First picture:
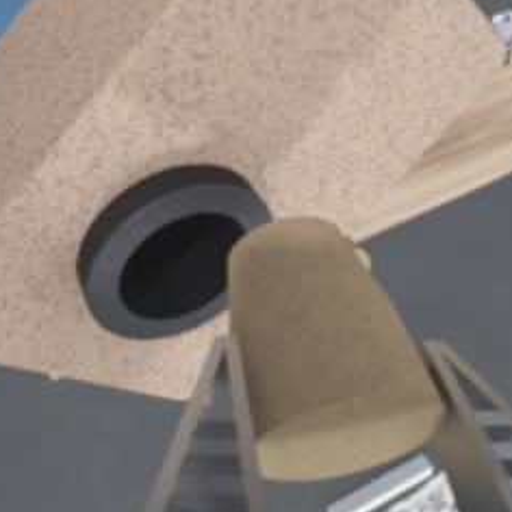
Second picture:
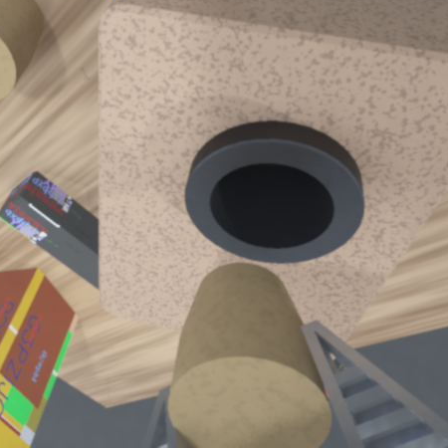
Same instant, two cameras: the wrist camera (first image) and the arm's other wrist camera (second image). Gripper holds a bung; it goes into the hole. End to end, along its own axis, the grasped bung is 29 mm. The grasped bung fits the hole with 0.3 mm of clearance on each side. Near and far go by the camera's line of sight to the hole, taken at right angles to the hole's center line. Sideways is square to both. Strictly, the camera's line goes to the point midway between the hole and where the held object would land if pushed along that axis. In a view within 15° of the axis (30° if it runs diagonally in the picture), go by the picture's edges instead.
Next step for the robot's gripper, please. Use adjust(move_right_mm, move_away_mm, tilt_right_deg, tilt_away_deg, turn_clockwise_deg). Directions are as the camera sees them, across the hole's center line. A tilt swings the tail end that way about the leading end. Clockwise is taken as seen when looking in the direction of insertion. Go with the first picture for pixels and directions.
adjust(-15.5, 4.7, 16, -3, 0)
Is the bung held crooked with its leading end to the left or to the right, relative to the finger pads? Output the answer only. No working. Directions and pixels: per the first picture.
left
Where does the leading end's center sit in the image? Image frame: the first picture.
[285, 253]
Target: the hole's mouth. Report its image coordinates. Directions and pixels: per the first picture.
[185, 268]
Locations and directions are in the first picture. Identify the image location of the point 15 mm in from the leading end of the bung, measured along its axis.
[314, 341]
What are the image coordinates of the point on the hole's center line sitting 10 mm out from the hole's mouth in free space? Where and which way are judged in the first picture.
[209, 310]
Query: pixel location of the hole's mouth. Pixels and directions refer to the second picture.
[269, 208]
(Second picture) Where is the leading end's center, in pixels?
[242, 298]
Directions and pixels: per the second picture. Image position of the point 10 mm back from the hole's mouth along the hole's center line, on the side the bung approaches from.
[267, 245]
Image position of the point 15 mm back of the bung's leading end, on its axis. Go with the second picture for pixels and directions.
[244, 352]
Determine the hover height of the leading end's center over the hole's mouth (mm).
12.3
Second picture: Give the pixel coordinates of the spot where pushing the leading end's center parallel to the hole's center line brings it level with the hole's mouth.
[246, 254]
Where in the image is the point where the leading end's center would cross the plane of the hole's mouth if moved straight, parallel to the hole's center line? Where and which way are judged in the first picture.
[249, 205]
